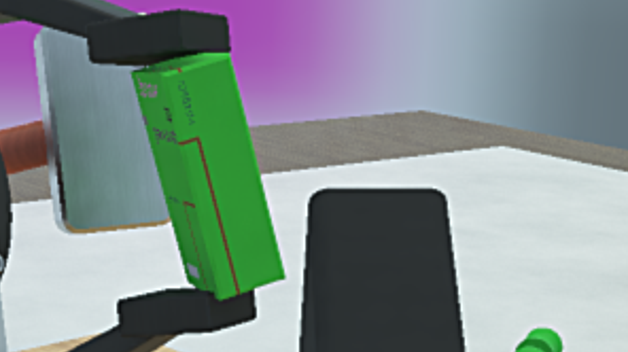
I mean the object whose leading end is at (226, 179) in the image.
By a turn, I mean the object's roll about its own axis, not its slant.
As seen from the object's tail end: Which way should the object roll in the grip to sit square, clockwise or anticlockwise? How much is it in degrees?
11 deg anticlockwise
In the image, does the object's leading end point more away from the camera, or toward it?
Toward
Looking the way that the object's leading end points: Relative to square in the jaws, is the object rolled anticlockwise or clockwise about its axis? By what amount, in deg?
11 deg clockwise
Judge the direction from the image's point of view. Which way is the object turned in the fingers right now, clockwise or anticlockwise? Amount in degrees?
11 deg anticlockwise
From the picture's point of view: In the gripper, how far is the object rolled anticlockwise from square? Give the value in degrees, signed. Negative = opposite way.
11
